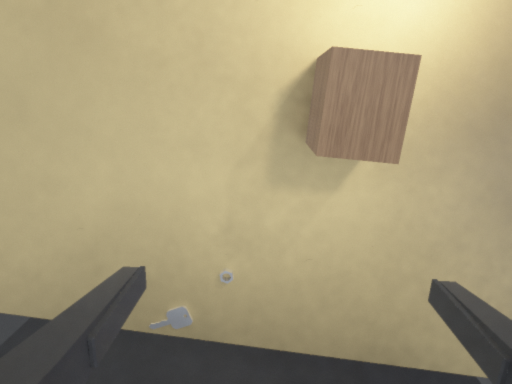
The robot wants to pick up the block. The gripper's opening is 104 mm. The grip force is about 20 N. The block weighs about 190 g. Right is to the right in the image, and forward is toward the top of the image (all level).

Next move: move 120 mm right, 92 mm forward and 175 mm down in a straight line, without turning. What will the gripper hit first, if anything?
The block
